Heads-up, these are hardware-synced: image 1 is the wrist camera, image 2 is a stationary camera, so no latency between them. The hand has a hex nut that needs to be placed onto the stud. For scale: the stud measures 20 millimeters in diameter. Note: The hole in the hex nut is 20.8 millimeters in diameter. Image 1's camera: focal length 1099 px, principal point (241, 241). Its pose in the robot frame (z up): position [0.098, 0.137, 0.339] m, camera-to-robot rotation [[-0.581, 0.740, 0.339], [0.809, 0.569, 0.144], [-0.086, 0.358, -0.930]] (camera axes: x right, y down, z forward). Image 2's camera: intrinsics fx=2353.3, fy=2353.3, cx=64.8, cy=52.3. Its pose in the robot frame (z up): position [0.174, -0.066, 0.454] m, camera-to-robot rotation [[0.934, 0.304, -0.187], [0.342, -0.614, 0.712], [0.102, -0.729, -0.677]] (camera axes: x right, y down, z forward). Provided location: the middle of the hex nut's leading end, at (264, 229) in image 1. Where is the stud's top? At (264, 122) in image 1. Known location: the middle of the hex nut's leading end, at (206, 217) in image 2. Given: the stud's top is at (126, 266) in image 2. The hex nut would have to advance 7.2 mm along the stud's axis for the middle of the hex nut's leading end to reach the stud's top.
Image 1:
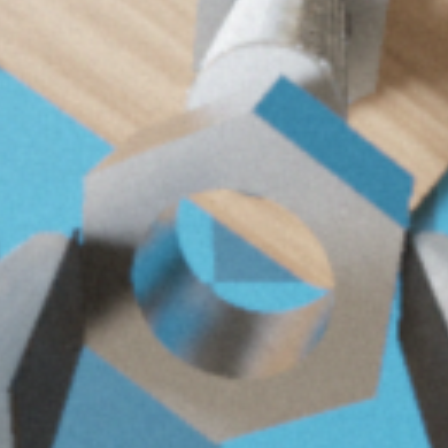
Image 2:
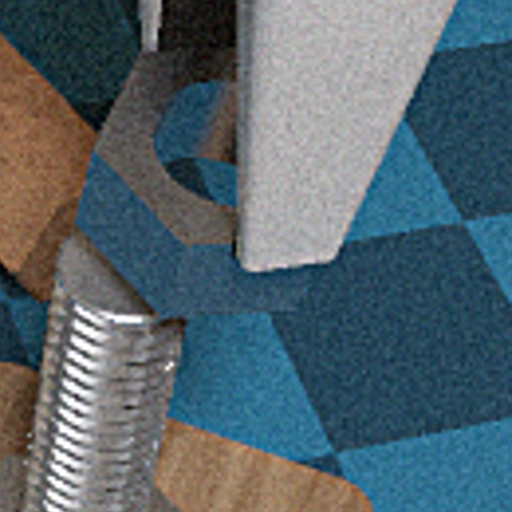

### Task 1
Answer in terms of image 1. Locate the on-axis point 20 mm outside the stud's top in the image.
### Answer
(251, 173)
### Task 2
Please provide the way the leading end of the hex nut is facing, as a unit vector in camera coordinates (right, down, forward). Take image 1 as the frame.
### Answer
[0.21, -0.36, 0.91]
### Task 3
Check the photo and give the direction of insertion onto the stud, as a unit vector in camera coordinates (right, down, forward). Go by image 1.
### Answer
[0.09, -0.36, 0.93]
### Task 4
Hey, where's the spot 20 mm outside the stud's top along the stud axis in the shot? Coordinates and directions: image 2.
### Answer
(144, 165)
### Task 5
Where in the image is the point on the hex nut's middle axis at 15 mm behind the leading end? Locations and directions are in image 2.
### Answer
(227, 151)
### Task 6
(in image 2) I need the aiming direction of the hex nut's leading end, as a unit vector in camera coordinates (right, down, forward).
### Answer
[-0.14, 0.64, 0.76]
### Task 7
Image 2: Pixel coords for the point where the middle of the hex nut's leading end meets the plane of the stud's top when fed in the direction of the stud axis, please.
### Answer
(198, 253)
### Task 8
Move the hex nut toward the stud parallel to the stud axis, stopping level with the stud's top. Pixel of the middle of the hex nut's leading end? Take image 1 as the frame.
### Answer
(268, 208)
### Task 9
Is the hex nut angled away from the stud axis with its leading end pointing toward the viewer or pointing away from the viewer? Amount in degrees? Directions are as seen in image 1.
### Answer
toward, 2°
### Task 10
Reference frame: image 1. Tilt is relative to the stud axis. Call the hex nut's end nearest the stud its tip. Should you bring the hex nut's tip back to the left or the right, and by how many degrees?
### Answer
The left, 7°
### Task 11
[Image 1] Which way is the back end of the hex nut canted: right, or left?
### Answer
It's canted left.
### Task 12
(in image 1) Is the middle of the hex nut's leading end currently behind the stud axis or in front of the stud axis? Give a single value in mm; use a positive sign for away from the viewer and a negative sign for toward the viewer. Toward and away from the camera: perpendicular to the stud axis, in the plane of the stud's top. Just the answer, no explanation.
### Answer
10.4
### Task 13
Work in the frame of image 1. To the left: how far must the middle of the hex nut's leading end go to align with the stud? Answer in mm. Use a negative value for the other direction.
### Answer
2.7
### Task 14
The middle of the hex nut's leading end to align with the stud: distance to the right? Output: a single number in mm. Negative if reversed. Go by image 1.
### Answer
-2.7
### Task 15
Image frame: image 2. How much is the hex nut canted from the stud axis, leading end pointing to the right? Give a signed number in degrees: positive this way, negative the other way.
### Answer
-3
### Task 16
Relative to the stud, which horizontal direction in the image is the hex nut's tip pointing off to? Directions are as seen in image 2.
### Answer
Left
